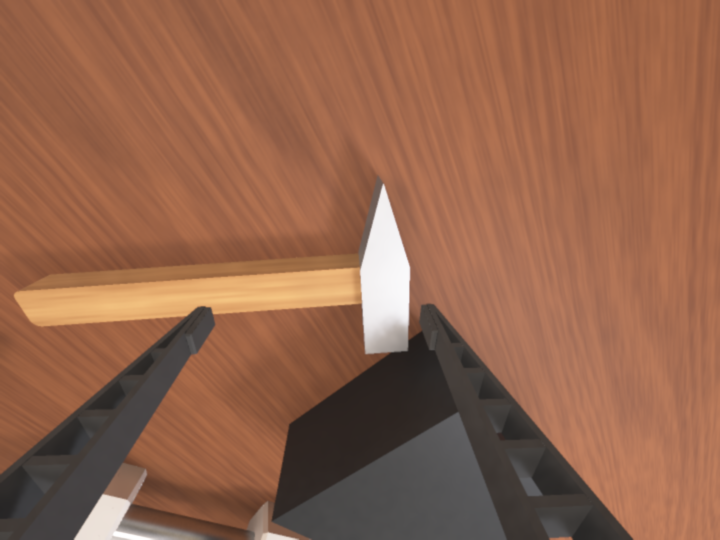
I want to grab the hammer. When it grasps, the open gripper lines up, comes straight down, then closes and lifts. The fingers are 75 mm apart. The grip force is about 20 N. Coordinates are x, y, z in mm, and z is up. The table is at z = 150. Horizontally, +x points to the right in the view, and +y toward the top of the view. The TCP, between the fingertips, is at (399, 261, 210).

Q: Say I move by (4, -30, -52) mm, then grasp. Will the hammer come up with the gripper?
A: No.

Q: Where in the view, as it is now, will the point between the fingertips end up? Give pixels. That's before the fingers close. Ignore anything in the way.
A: (335, 304)
